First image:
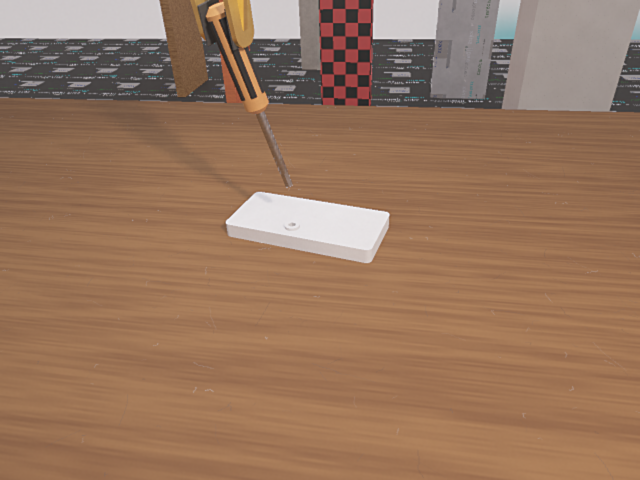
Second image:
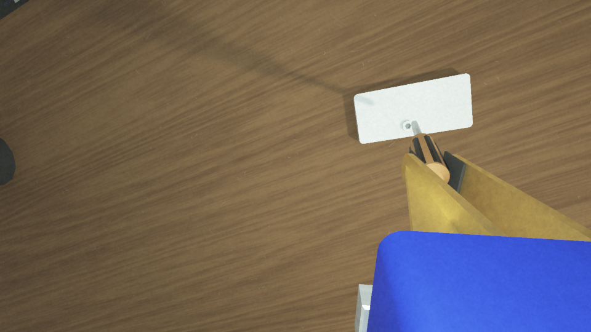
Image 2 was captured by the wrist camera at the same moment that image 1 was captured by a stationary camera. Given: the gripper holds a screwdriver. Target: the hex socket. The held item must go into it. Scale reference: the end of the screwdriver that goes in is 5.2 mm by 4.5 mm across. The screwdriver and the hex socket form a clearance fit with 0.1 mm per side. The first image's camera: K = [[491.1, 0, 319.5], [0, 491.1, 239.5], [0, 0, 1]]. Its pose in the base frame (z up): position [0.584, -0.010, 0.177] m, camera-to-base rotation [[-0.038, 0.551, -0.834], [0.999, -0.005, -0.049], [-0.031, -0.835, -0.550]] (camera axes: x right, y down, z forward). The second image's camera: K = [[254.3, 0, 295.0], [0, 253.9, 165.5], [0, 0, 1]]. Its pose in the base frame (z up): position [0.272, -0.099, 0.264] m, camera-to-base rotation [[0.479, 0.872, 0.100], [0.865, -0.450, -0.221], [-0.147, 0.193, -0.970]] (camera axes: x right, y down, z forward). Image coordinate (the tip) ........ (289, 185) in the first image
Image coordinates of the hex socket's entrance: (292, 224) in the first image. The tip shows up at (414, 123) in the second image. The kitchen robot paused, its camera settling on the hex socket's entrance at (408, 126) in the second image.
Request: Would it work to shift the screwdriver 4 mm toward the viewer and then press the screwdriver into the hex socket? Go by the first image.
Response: No. Swing the screwdriver's tail end 16 deg to the right and 4 deg away from the viewer, pivoting on its tip. Then make that move, and push it straight in.
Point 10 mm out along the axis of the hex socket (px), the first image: (291, 210)
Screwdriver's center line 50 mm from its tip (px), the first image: (259, 113)
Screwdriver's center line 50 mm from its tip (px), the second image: (420, 141)
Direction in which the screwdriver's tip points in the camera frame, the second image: [0.32, -0.38, 0.87]
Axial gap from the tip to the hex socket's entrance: 26 mm
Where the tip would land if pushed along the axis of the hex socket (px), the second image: (405, 122)
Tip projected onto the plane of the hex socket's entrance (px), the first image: (291, 221)
